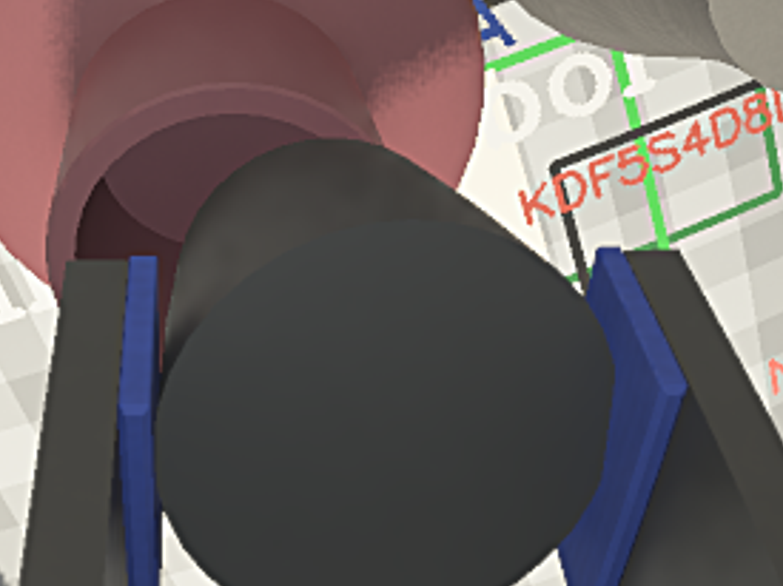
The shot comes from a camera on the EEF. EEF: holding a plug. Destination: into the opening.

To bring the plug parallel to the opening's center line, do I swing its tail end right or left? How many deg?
Left, 3°
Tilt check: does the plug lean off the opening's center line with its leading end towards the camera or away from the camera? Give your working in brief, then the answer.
Leading end at (325, 281)
20 mm back along its center line: (367, 382)
If it were straight, that would be at (359, 420)
The difference has a component of 34.0 px towards the camera
At about 11.75 px/mm, that's 34.0 / 11.75 = 2.9 mm
Its tail end leans asin(2.9 / 20) = 8° that way, so its leading end points away from the camera
Final answer: Away
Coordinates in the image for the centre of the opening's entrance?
(230, 258)
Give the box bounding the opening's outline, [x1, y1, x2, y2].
[75, 113, 384, 386]
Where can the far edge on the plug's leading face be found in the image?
(346, 410)
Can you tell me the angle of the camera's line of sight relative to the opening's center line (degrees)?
28°
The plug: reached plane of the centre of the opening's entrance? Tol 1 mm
No
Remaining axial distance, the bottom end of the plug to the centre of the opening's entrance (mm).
8.1 mm
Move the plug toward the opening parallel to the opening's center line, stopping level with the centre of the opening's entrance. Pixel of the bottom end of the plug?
(314, 237)
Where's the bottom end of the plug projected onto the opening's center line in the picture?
(234, 303)
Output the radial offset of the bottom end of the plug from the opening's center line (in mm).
7.8 mm
